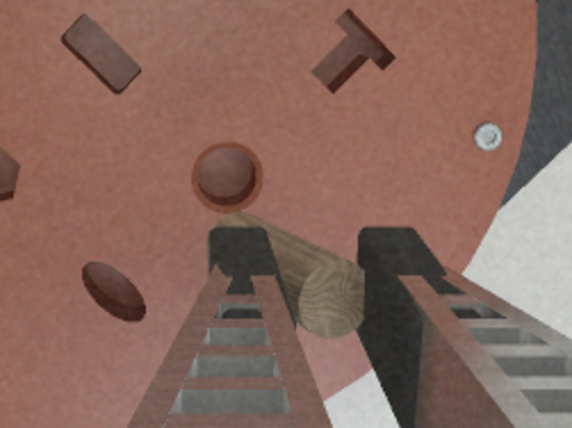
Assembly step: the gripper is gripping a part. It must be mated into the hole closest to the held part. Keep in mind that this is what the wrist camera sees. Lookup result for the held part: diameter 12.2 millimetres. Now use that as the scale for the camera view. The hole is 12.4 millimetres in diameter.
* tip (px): (237, 245)
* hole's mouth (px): (227, 178)
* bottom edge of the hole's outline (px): (226, 207)
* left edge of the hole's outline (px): (197, 178)
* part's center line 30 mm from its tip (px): (316, 288)
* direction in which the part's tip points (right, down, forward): [-0.33, -0.25, 0.91]
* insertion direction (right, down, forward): [0.01, -0.24, 0.97]
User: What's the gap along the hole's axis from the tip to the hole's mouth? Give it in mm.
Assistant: Unclear when looking along the axis: probably 27 to 52 mm. A look from the side would help.
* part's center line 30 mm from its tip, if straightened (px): (251, 287)
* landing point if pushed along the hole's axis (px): (223, 205)
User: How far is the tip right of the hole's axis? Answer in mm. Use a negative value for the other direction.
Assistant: -1
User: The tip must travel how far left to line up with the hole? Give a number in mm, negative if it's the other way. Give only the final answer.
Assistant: -1
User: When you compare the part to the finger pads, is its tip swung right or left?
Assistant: left
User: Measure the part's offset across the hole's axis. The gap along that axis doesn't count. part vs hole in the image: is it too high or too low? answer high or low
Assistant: low
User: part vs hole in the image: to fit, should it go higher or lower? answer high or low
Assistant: high
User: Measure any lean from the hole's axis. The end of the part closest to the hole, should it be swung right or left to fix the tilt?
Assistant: It should be swung right.
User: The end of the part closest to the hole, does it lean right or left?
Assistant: It leans left.
